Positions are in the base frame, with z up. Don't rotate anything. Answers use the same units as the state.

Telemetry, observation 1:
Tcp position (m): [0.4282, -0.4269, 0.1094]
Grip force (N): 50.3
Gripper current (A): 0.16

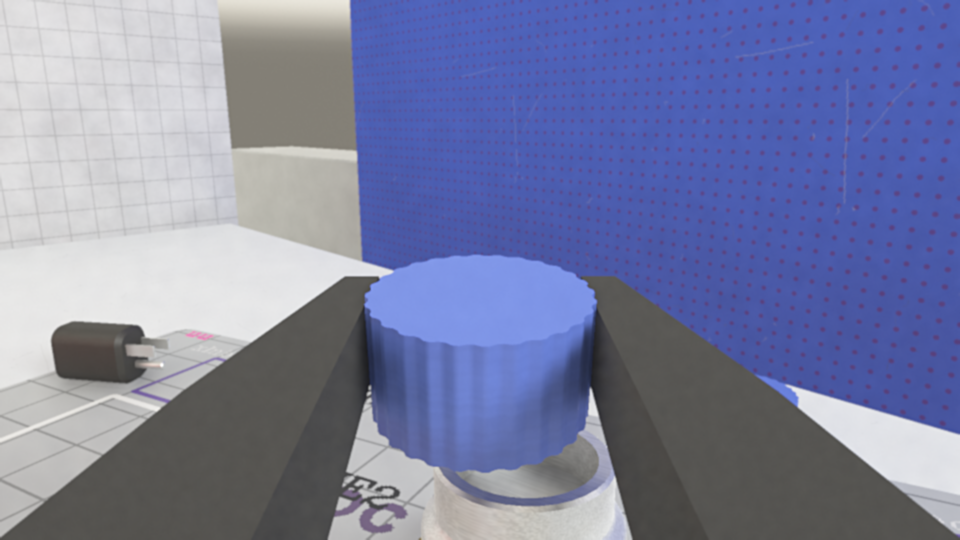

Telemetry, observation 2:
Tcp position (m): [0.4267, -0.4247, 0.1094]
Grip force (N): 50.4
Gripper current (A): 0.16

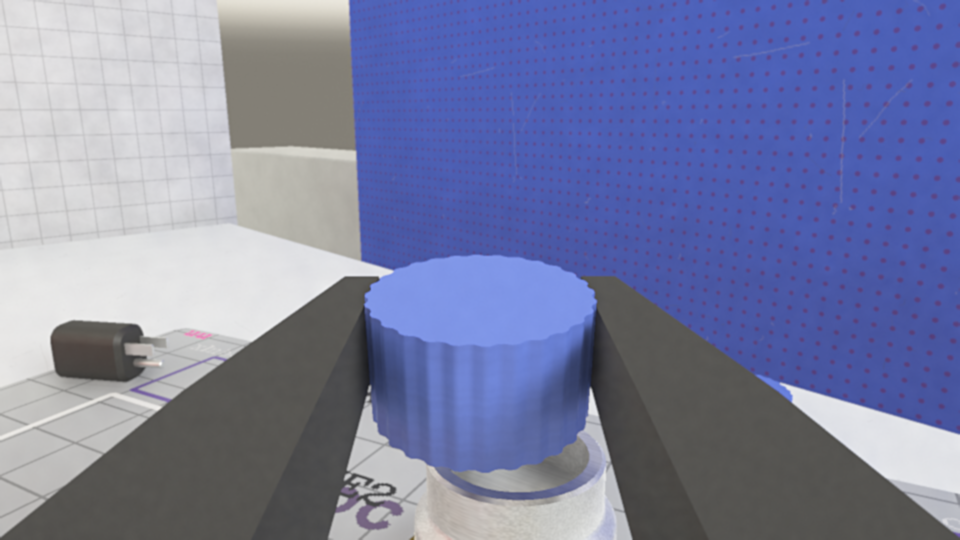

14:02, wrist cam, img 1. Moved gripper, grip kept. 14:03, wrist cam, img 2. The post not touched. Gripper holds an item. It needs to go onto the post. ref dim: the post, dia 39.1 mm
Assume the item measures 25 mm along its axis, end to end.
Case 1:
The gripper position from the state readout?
[0.4267, -0.4247, 0.1094]
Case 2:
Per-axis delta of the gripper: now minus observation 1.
[-0.0015, 0.0022, 0.0000]
